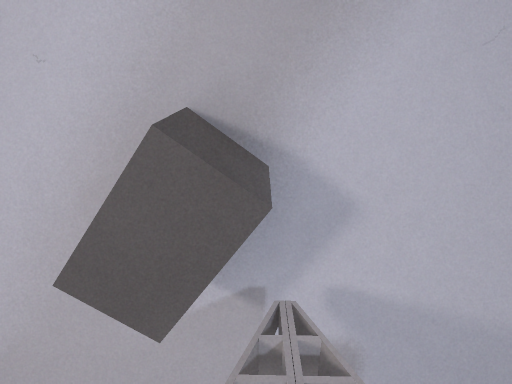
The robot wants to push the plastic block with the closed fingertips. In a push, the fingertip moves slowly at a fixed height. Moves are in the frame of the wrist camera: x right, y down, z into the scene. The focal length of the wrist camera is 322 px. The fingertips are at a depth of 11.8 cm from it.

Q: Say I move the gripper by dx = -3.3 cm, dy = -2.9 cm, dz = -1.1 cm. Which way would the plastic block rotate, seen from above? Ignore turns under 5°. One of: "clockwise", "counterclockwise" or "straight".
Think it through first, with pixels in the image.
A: The push goes from (284, 312) to (188, 238).
In the image, it goes mostly left.
The center of mass is at (174, 218). Projected to the push's height, it's at (169, 225).
The push's line passes through the center of mass.
Pushing left, through the center of mass, slides it with almost no turn.
Answer: straight
